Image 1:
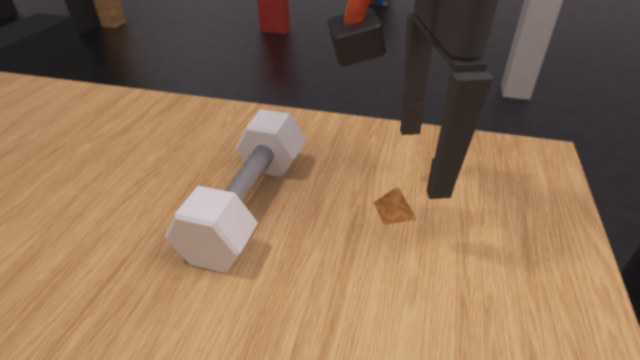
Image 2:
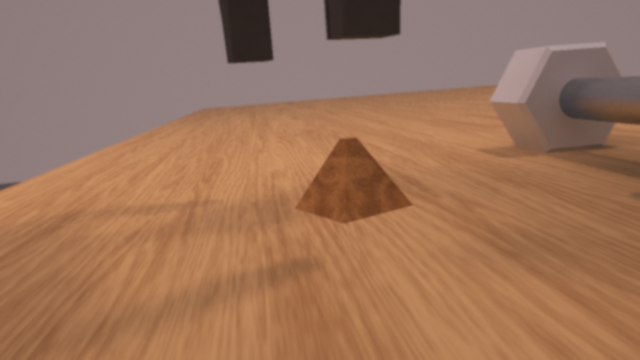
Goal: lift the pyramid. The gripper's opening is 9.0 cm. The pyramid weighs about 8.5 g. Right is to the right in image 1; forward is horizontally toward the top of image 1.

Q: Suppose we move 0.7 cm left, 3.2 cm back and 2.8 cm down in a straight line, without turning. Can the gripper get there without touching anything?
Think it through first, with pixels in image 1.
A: Path of the gripper's tip: (422, 160) to (418, 205)
Height above the table: 6.4 cm to 3.6 cm
Nothing is in the way.
Answer: Yes
